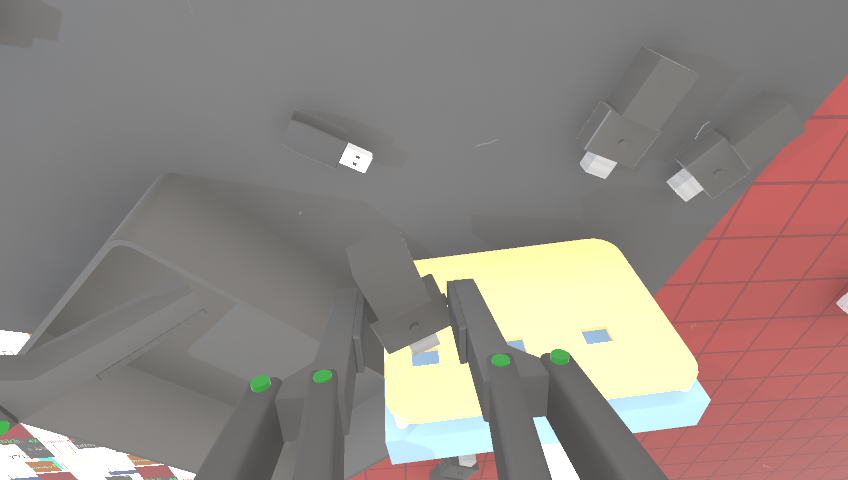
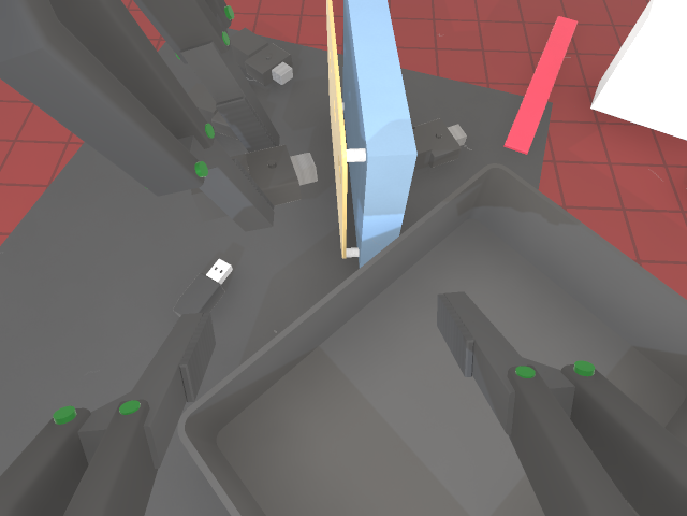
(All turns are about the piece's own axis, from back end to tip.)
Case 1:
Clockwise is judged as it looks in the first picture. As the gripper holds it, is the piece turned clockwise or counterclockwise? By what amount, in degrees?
counterclockwise, 12 deg

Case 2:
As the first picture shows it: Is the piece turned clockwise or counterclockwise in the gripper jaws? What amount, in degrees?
counterclockwise, 12 deg
